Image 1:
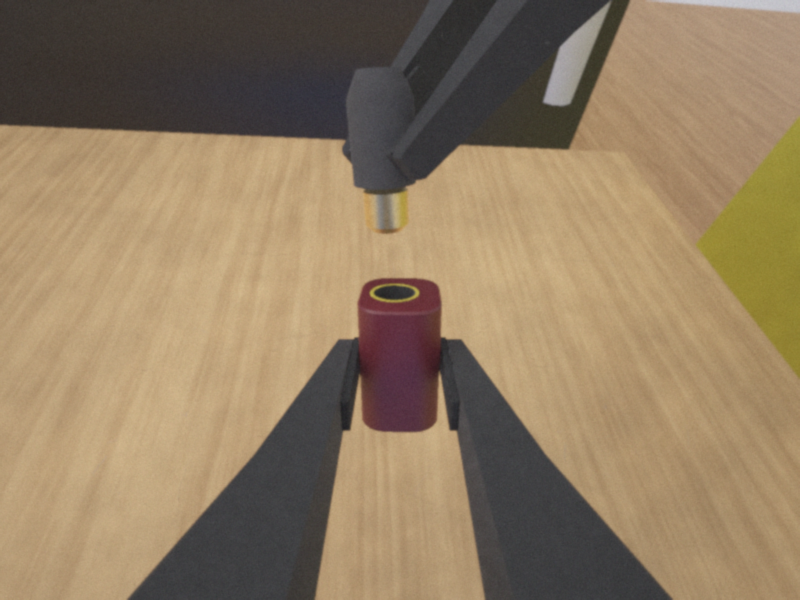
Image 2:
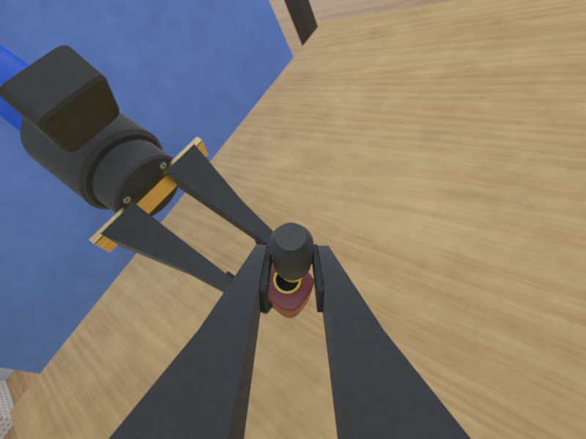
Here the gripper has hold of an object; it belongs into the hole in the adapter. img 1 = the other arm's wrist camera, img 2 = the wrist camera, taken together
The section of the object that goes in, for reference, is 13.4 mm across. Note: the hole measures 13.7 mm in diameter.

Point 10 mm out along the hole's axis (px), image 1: [394, 262]
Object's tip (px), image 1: [387, 229]
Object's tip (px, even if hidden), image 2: [292, 270]
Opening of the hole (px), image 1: [394, 292]
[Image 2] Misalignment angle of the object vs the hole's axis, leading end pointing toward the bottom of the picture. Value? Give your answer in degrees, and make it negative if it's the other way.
4
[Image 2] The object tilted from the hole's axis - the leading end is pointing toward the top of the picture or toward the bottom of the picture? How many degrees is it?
4° down
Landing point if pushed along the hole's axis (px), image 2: [292, 279]
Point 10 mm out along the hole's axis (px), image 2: [287, 275]
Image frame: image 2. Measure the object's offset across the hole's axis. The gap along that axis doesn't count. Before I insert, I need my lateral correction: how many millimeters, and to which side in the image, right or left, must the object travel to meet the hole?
3 mm, left
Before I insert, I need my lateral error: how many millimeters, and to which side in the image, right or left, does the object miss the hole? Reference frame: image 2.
3 mm, right
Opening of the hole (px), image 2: [287, 279]
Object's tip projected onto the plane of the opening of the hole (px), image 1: [388, 289]
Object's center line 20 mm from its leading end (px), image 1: [383, 162]
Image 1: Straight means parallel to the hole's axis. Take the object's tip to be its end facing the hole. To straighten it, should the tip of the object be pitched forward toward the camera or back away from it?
The tip should be pitched forward toward the camera.
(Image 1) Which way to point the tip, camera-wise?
Toward the camera.
